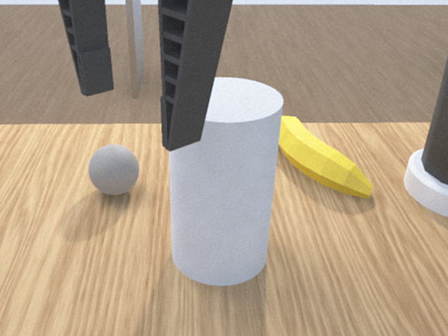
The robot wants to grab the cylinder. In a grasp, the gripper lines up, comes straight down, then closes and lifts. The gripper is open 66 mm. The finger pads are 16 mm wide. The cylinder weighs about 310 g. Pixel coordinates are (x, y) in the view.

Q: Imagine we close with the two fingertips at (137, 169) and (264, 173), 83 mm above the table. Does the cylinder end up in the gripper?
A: No.
